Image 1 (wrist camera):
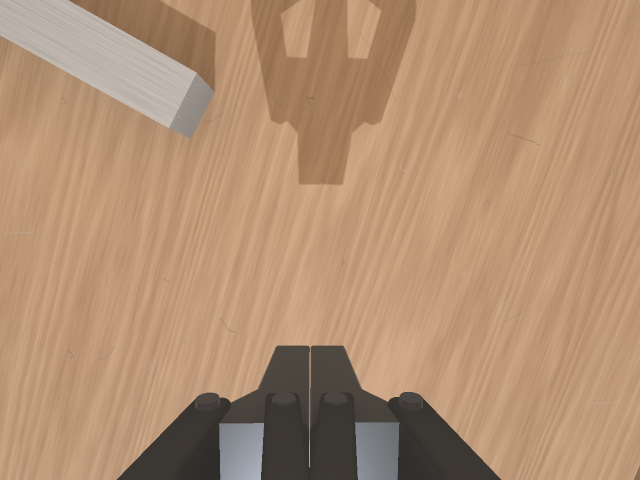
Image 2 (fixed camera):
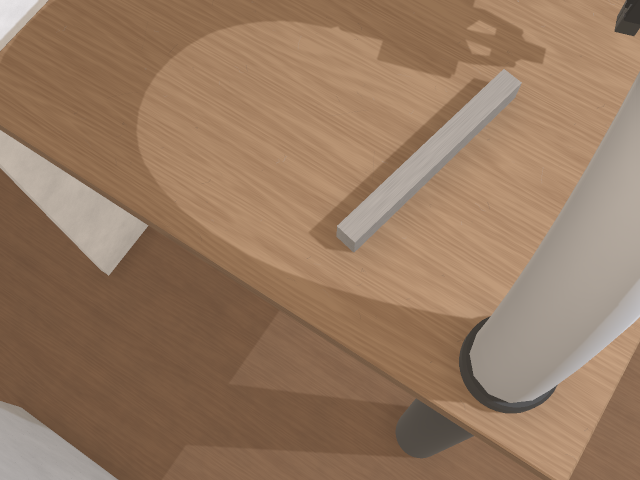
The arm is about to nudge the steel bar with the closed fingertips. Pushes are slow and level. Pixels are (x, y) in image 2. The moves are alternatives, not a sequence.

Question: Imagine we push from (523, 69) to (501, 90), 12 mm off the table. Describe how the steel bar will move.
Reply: It slides along with almost no turn.

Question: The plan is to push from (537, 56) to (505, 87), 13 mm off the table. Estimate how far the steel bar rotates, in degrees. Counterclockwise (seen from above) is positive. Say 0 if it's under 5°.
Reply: 0

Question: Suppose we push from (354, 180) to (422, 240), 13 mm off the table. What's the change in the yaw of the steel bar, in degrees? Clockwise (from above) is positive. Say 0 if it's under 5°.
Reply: -30

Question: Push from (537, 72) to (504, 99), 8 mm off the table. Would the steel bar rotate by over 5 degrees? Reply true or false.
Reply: false
